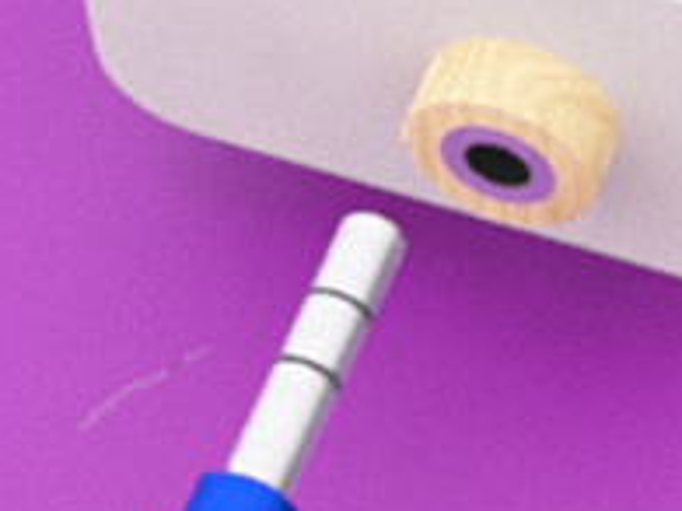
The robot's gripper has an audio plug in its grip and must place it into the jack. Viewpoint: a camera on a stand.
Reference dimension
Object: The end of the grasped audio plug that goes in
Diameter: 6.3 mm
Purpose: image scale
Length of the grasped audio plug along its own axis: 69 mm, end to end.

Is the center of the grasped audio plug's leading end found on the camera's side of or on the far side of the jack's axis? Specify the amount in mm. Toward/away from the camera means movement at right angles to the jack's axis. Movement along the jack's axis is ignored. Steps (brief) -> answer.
Leading end at (377, 228), jack at (497, 165)
Gap along the axis ≈ 11.9 mm
Pushed straight in, it lands at (422, 129)
Its miss has a component of 1.9 px towards the camera
Scale that way ≈ 5.63 px/mm
Offset = 1.9 / 5.63 = 0.3 mm
So: camera's side, 0.3 mm
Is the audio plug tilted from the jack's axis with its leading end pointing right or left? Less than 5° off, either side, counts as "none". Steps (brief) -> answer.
Leading end at (377, 228)
20 mm back along its center line: (294, 406)
If it were straight, that would be at (297, 404)
The difference has a component of 3.0 px left
At about 11.21 px/mm, that's 3.0 / 11.21 = 0.3 mm
Its tail end leans asin(0.3 / 20) = 1° that way, so its leading end points right
So: none
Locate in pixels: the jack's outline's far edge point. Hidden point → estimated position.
(489, 182)
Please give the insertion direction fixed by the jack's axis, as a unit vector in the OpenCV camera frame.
[0.32, -0.81, 0.50]
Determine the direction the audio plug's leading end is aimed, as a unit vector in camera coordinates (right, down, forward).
[0.34, -0.81, 0.47]
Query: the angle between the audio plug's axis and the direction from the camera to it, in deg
62°
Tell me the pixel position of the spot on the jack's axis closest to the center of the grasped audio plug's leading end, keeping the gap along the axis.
(455, 264)
